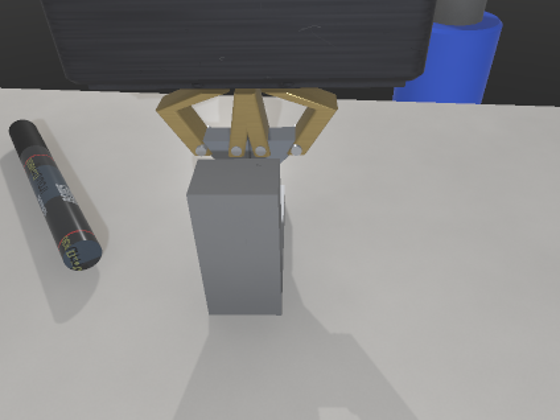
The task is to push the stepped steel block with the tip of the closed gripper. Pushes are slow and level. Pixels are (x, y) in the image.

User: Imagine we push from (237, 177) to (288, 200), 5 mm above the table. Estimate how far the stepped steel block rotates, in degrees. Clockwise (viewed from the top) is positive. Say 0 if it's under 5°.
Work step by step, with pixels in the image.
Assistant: In the image, it goes mostly right.
The center of mass is at (246, 235). Projected to the push's height, it's at (249, 265).
The push's line passes above the center of mass.
Pushing right, above the center of mass, turns it clockwise.
Answer: 14
